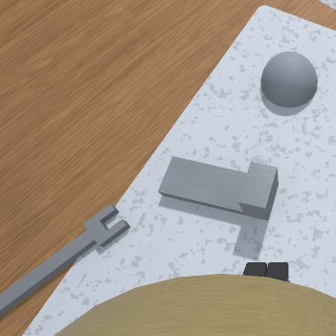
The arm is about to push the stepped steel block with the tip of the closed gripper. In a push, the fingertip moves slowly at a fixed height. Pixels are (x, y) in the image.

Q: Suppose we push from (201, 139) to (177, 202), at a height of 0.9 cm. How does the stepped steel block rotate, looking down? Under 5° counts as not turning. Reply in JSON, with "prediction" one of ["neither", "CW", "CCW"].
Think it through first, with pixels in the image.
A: In the image, it goes mostly down.
The center of mass is at (233, 188).
The push's line passes left of the center of mass.
Pushing down, left of the center of mass, turns it counterclockwise.
Answer: {"prediction": "CCW"}
